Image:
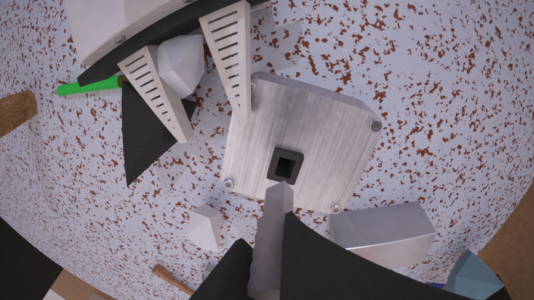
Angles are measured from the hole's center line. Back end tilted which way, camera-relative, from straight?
Away from the camera.

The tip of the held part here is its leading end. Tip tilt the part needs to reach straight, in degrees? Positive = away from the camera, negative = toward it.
+9°

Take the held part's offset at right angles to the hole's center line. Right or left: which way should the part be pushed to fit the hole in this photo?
It should be pushed to the right.

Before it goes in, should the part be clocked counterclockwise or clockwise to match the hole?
counterclockwise

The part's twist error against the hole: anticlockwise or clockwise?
The twist error is clockwise.

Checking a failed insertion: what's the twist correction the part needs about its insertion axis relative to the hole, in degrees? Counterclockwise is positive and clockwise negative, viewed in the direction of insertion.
41°
